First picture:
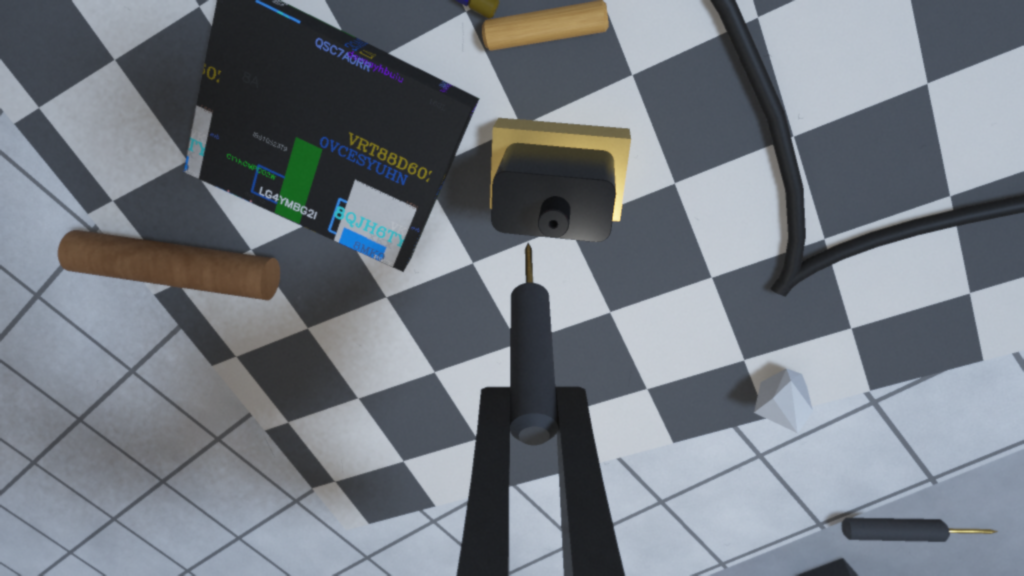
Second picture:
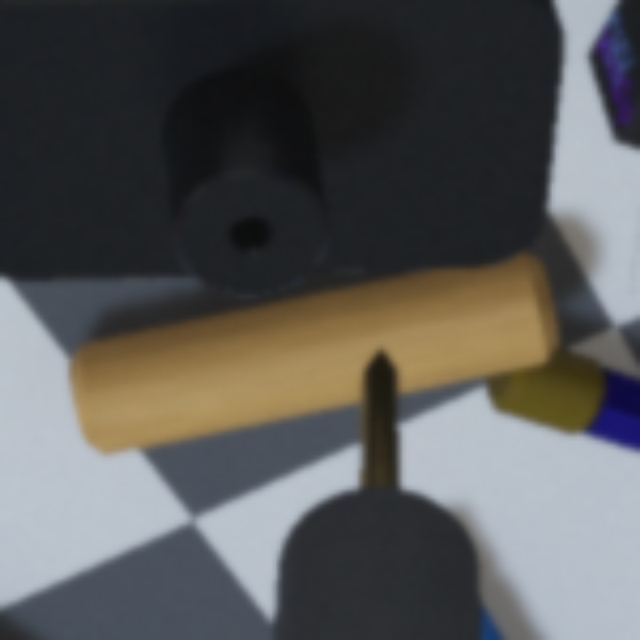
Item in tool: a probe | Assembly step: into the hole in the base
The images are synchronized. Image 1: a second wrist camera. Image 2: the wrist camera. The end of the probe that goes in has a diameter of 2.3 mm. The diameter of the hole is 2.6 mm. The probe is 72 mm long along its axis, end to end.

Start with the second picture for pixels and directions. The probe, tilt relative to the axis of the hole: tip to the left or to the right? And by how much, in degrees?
Right, 6 degrees

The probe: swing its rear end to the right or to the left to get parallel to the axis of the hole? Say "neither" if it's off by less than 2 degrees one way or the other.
Right

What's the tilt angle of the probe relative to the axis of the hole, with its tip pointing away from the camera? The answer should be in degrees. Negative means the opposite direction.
12

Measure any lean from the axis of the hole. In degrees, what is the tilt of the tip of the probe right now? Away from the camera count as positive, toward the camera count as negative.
+12°

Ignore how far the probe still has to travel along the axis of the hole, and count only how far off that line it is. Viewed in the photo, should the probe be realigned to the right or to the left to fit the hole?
Left

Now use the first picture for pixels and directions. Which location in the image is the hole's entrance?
[553, 224]

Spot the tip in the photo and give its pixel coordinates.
[528, 242]

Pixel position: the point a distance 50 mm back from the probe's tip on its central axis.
[531, 362]

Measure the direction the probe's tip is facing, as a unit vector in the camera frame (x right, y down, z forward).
[0.00, -0.64, 0.77]

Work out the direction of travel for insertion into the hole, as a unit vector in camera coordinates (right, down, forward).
[0.12, -0.48, 0.87]

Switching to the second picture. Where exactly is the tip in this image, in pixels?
[381, 350]

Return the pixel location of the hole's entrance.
[252, 236]

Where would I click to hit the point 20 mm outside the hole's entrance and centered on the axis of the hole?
[278, 434]

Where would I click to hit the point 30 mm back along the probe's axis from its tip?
[378, 618]

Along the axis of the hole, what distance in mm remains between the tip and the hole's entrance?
13 mm

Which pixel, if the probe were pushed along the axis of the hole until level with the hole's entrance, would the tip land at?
[357, 221]

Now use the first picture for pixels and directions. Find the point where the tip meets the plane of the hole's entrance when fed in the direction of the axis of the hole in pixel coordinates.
[532, 225]

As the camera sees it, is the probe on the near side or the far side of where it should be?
the far side

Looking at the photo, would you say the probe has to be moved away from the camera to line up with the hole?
No
